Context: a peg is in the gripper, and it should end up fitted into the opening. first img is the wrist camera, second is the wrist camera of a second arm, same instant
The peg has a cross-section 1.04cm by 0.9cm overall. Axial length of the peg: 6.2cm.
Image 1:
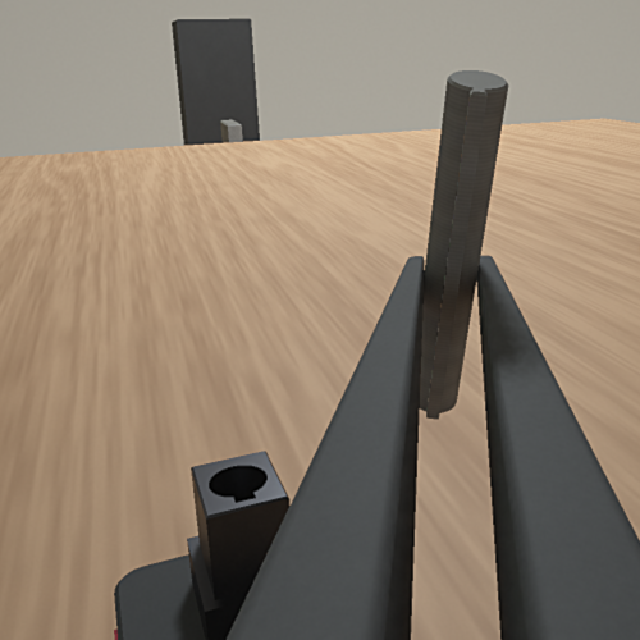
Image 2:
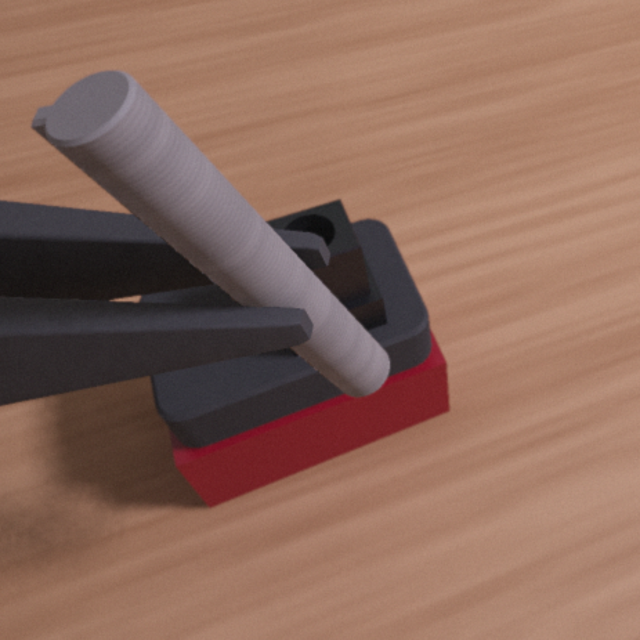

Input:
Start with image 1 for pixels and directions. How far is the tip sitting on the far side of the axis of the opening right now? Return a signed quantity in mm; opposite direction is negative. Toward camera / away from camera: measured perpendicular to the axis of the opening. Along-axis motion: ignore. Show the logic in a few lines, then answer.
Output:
Image 1: tip at x=433, y=398, opening at x=238, y=480
Image 2: tip at x=364, y=371, opening at x=309, y=233
Let g be the gap along the axis, d the offset away from image 1's camera, and s the offset to the right in image 1
s ≈ 36.2 mm
In image 1 it looks 9.6 mm out along the axis: 0.85 g + 0.52 d - 0.08 s = 9.6
In image 2 it looks 2.4 mm across the axis (right is positive): 0.97 d - 0.24 s = 2.4
Solving: g = 7.7 mm, d = 11.4 mm
Answer: 11.4

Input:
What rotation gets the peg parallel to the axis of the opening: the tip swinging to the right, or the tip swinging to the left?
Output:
Right

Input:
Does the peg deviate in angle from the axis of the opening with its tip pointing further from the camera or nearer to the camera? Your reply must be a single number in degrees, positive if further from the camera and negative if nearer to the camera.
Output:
16

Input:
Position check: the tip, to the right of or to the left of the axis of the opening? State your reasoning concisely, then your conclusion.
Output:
Tip at x=433, y=398, opening at x=238, y=480
Gap along the axis ≈ 7.9 mm
Pushed straight in, it lands at x=433, y=435
Its miss has a component of 196.9 px to the right
Scale that way ≈ 5.45 px/mm
Offset = 196.9 / 5.45 = 36.1 mm
Answer: Right

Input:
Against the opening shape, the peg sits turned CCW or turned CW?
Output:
CW

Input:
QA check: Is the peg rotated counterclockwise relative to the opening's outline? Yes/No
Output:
No
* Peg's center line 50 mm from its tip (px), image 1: x=467, y=155
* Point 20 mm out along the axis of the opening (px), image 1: x=228, y=376
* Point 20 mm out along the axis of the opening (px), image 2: x=288, y=160
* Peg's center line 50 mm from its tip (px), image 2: x=170, y=184
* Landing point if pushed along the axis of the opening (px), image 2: x=369, y=394

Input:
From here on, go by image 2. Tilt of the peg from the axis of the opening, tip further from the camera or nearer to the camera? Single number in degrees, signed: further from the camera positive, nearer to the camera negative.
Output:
0
